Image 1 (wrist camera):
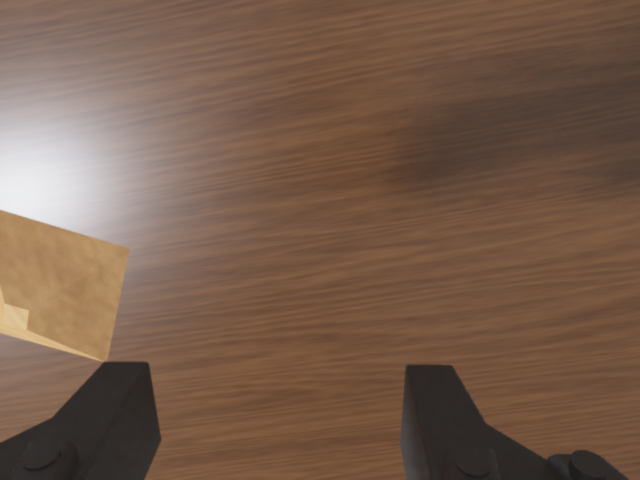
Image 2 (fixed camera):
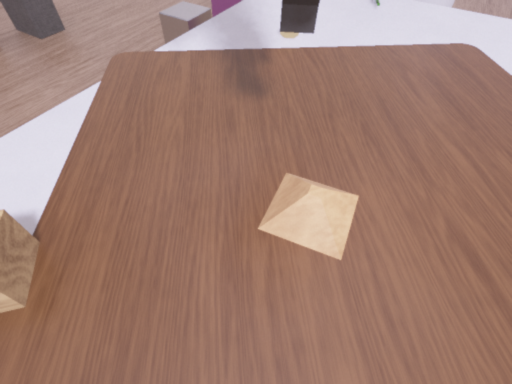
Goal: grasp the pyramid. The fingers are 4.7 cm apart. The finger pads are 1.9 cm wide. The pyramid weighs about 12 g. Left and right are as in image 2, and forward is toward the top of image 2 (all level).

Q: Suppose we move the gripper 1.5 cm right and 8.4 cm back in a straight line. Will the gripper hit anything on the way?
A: No
